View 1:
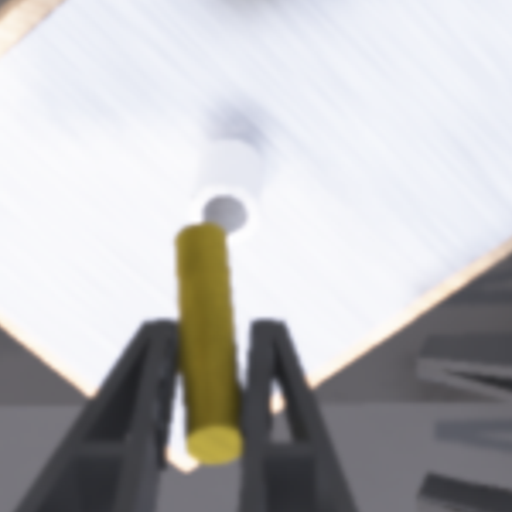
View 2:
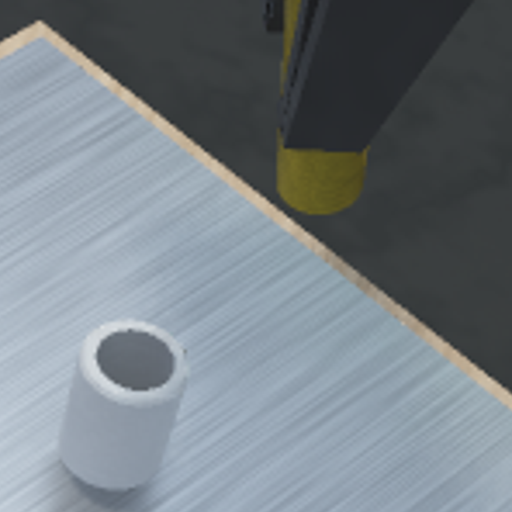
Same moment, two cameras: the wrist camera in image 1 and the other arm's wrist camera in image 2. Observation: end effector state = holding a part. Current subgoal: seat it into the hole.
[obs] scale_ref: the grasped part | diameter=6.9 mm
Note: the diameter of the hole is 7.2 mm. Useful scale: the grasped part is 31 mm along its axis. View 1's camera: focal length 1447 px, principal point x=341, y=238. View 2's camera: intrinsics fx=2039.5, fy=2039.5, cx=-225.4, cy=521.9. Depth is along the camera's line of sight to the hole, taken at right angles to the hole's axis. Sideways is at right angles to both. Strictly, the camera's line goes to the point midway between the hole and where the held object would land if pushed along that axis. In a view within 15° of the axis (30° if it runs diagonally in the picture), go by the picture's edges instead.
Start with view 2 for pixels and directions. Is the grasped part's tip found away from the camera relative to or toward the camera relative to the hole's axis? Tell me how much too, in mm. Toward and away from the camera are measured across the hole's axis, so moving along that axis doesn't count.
4.4 mm away

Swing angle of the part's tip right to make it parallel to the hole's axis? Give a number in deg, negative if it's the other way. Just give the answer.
-9

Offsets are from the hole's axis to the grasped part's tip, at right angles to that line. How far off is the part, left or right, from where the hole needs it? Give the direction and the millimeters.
10.1 mm right

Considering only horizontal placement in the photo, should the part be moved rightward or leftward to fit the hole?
It should be moved leftward.

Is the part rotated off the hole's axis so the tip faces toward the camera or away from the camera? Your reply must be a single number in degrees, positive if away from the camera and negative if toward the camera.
10

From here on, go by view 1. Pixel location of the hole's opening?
x=224, y=215

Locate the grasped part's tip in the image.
x=200, y=240

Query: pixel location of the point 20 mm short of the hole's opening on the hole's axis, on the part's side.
x=214, y=299

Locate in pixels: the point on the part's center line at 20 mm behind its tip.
x=209, y=365

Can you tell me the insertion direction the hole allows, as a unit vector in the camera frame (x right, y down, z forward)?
[0.00, -0.56, 0.83]

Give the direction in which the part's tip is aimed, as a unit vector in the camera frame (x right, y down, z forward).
[-0.12, -0.72, 0.69]

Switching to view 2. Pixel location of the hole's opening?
x=135, y=359

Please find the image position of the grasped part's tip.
x=319, y=180

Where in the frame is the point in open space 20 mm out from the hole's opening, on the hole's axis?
x=180, y=203

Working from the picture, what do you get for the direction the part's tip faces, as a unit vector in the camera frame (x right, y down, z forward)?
[0.18, 0.47, 0.86]

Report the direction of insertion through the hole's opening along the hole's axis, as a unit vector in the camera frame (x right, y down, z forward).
[-0.04, 0.58, 0.82]

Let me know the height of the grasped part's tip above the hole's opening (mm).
22.5

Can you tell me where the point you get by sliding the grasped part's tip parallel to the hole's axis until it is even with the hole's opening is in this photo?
x=255, y=357

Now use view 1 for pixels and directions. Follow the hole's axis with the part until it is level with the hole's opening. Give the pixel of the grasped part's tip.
x=214, y=149

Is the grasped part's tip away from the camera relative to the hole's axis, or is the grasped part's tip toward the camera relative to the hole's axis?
Toward
